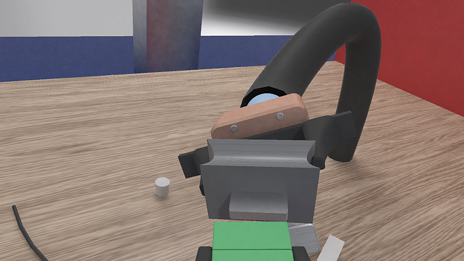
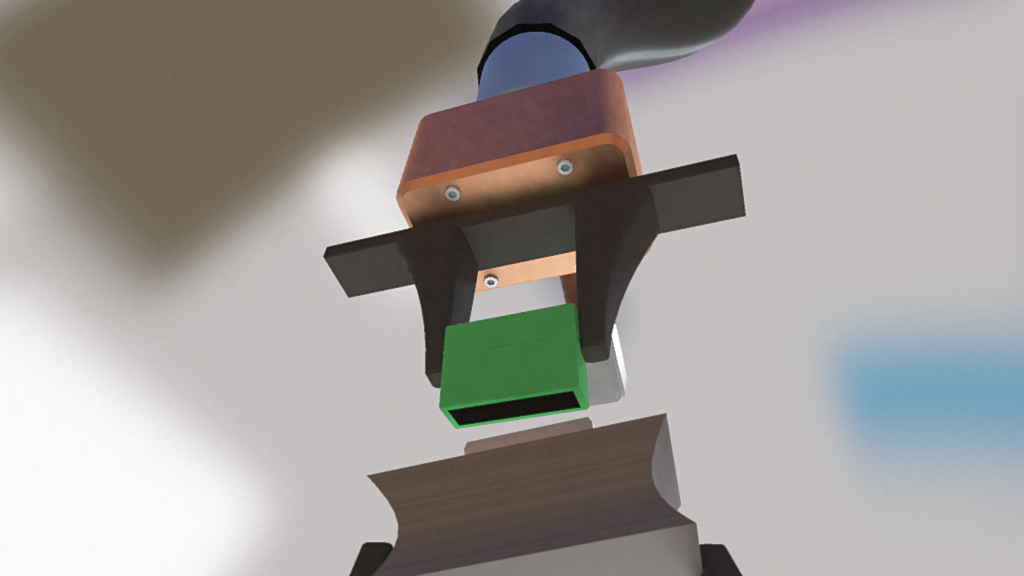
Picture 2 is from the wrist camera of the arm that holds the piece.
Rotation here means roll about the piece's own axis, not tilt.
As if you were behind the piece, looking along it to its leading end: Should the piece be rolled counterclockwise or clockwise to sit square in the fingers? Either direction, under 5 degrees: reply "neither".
clockwise

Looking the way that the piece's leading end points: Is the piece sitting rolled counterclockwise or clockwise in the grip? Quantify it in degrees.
counterclockwise, 15 degrees
